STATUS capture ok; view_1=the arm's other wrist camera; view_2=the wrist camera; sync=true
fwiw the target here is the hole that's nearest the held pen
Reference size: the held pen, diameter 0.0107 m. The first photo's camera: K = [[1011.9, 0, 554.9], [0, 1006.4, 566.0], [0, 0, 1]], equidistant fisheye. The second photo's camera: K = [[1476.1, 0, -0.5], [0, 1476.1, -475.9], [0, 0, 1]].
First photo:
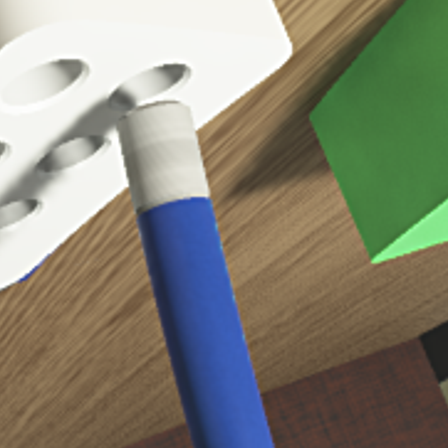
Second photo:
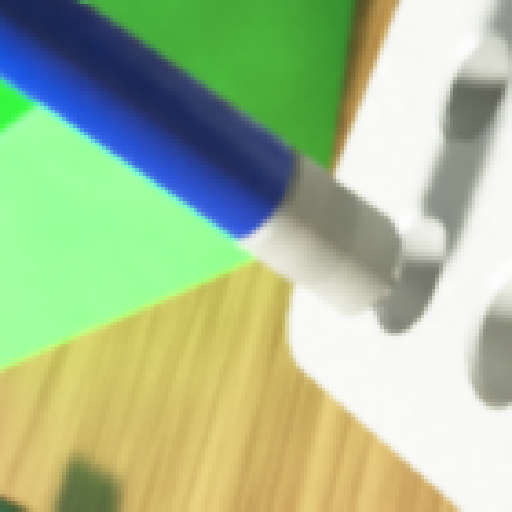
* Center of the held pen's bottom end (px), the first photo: (152, 112)
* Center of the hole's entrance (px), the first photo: (149, 87)
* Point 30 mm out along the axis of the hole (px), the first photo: (222, 269)
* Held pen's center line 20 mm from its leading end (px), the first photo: (181, 245)
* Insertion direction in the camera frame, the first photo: [-0.39, -0.90, -0.18]
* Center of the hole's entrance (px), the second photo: (407, 270)
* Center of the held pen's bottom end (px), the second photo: (372, 269)
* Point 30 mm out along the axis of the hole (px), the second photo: (152, 146)
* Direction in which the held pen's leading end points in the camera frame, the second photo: [0.80, 0.59, 0.10]
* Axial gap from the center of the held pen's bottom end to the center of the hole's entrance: 5.1 mm
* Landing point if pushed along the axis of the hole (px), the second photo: (416, 290)
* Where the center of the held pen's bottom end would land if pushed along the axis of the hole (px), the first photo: (140, 82)
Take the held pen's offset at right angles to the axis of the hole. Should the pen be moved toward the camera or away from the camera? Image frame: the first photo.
away from the camera
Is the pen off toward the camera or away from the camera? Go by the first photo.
toward the camera
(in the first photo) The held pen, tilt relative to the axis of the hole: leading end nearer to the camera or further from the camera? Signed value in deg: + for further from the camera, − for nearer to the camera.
-3
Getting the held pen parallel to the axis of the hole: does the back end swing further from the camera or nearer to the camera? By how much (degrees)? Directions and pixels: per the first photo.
3 degrees nearer
